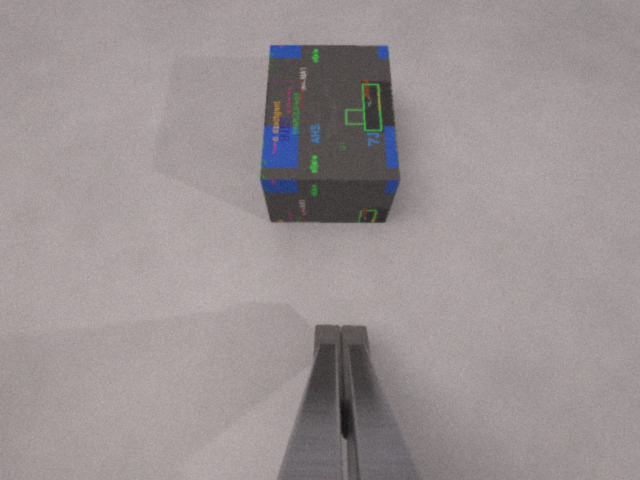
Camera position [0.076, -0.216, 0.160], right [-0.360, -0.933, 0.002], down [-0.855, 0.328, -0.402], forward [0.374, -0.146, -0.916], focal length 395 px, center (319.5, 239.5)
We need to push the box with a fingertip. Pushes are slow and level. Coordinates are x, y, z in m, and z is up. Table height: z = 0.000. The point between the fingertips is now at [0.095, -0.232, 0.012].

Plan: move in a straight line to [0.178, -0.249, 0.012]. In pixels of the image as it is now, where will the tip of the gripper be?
[306, 154]

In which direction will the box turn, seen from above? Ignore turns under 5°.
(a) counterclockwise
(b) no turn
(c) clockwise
c

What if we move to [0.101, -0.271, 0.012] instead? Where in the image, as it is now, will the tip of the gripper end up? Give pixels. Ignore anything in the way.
[428, 291]

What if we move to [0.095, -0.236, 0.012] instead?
[351, 339]

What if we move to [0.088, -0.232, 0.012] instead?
[347, 363]

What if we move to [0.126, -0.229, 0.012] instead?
[304, 270]
